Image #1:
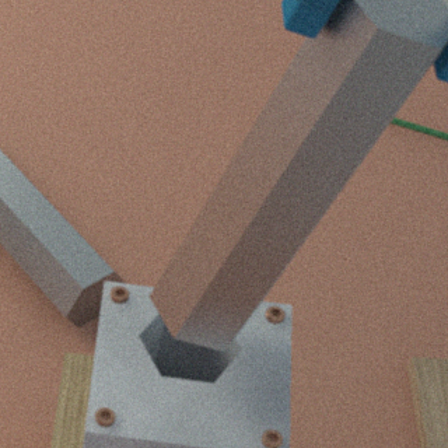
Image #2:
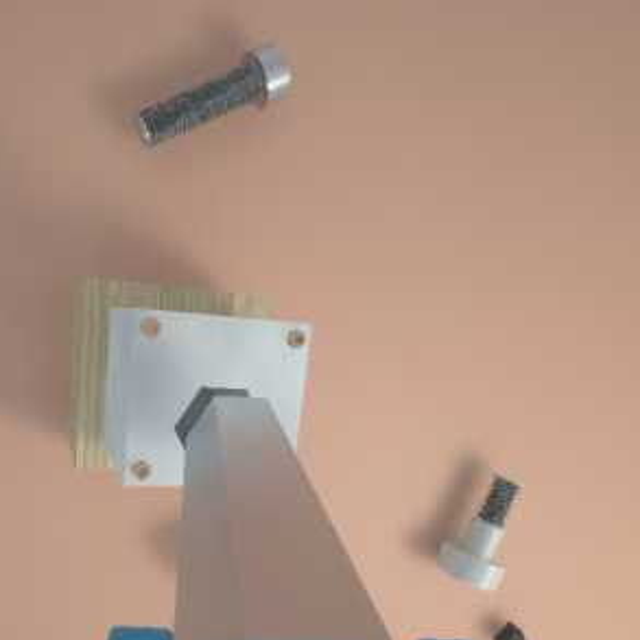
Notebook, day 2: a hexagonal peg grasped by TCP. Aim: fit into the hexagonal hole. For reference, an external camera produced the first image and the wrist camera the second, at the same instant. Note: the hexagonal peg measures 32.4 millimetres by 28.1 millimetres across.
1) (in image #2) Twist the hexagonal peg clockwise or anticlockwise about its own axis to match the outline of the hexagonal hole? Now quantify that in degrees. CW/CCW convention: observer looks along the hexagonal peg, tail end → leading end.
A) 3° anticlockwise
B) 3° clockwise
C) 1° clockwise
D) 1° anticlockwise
B
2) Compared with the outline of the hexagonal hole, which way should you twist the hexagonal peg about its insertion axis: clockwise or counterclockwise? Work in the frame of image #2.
Twist it clockwise.
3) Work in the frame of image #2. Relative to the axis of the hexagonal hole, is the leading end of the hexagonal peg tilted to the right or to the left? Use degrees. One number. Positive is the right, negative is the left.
16
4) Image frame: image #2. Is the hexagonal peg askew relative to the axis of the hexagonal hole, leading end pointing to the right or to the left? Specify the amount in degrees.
right, 16°
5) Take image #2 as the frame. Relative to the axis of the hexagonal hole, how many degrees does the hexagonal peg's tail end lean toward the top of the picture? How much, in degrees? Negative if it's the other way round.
-4
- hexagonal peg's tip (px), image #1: (198, 309)
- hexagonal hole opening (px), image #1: (190, 342)
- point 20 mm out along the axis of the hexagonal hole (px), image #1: (199, 304)
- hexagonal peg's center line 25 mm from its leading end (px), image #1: (232, 257)
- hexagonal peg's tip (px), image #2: (237, 440)
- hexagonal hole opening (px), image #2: (220, 429)
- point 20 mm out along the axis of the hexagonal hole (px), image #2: (240, 442)
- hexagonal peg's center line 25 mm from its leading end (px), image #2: (243, 468)
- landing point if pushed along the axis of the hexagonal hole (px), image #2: (220, 429)
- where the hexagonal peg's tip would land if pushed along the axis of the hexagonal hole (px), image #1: (190, 342)
